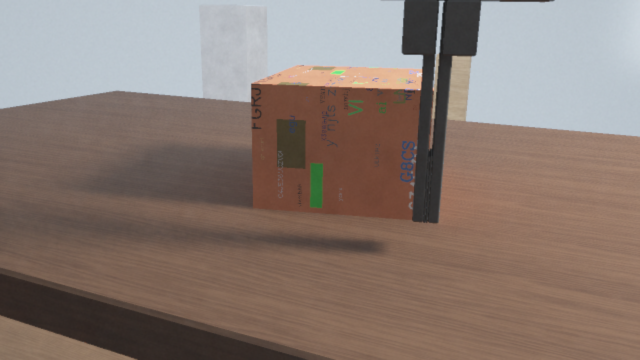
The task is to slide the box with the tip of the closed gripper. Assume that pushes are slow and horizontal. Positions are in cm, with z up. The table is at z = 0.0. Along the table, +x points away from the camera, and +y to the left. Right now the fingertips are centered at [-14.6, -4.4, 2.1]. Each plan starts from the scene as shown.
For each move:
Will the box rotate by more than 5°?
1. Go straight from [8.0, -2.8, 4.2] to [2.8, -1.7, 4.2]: No
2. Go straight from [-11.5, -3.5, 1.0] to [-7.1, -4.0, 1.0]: Yes
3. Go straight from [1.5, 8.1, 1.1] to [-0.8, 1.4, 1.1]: No
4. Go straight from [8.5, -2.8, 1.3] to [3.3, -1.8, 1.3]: No
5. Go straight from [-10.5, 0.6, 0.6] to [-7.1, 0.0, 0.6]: No
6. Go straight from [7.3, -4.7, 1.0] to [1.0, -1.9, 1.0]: No
